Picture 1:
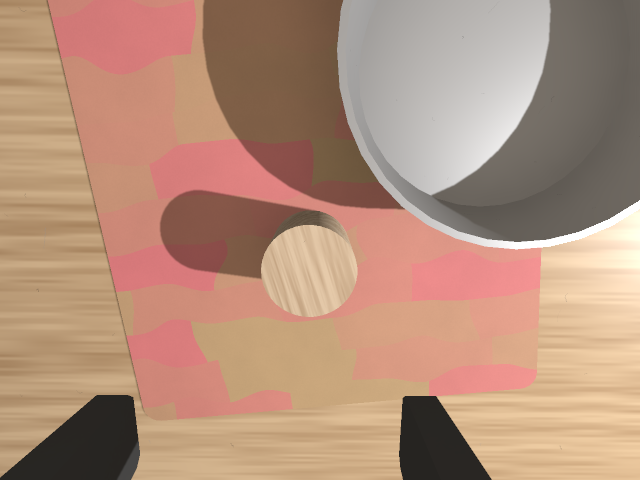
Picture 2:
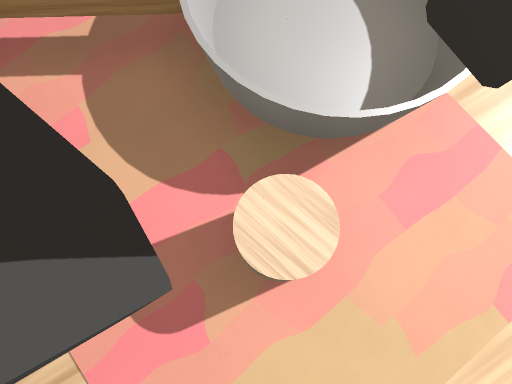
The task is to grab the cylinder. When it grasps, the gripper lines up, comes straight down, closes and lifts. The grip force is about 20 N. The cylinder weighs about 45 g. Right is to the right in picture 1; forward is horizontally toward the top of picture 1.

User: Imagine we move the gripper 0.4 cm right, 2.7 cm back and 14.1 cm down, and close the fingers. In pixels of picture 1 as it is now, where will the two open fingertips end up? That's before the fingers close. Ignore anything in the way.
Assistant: (260, 296) and (355, 297)

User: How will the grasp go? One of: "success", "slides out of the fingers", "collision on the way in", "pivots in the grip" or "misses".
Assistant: slides out of the fingers
